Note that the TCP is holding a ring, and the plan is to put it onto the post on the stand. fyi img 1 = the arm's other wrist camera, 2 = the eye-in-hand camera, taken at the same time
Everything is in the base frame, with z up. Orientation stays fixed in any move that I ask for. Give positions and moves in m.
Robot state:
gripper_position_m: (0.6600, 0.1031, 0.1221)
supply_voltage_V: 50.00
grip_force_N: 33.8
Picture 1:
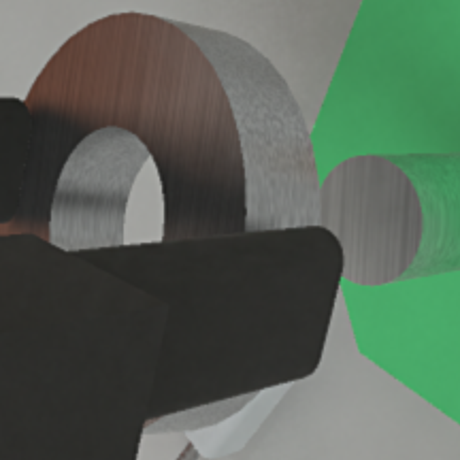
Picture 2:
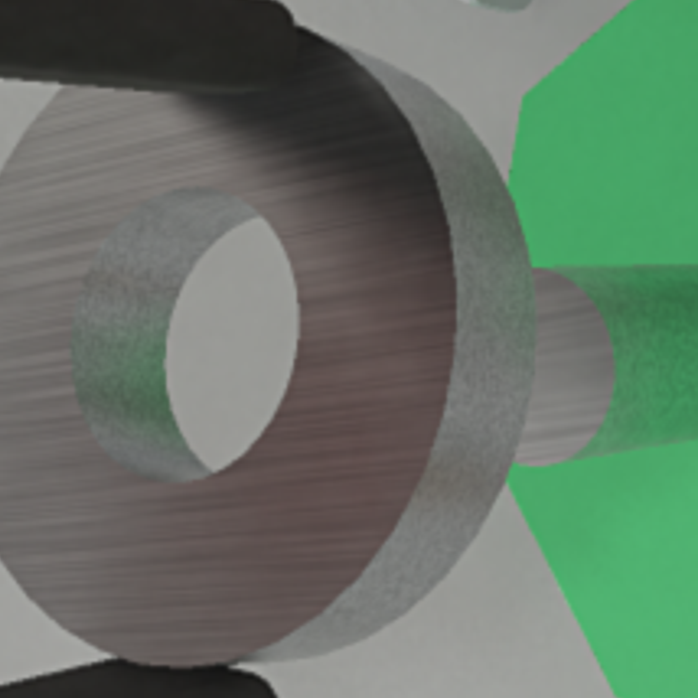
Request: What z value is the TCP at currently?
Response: 0.1221
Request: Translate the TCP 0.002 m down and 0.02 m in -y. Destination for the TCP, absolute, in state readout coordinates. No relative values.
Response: (0.6600, 0.0831, 0.1201)
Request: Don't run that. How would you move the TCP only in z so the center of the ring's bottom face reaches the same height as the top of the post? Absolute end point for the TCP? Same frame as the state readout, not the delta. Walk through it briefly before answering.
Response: Now at (0.6600, 0.1031, 0.1221)
Move by (0.0000, 0.0000, -0.0414)
x: 0.6600 + 0.0000 = 0.6600
y: 0.1031 + 0.0000 = 0.1031
z: 0.1221 - 0.0414 = 0.0807
Answer: (0.6600, 0.1031, 0.0807)
